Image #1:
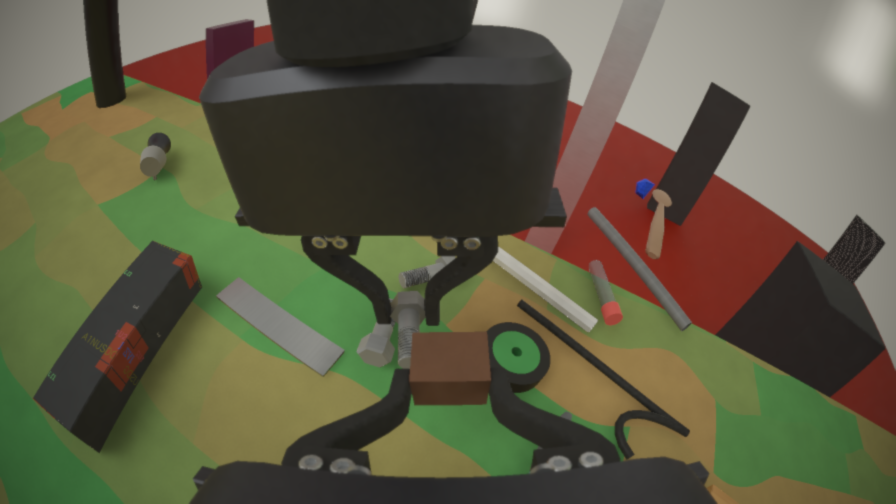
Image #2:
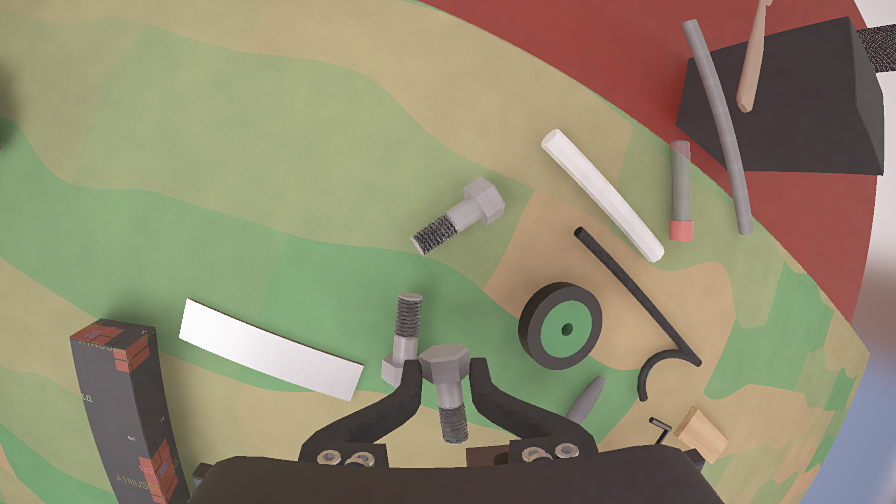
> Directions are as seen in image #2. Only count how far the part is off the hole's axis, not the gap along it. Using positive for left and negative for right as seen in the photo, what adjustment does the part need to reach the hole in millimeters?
-19 mm

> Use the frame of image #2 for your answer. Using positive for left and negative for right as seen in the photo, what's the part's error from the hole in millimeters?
+19 mm

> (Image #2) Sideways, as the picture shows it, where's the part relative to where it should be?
Too far left

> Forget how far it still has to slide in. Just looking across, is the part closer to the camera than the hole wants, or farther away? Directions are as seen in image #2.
farther away

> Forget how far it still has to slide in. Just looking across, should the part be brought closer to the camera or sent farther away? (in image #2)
closer

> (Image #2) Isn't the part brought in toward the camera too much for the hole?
No

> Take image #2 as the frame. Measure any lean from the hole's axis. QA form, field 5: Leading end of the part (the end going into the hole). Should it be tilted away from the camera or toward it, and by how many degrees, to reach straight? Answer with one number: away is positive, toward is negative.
5°

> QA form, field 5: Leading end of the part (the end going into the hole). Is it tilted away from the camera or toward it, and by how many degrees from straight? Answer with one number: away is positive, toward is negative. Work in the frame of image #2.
-5°

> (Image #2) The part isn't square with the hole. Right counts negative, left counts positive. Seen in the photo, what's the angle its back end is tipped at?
5°
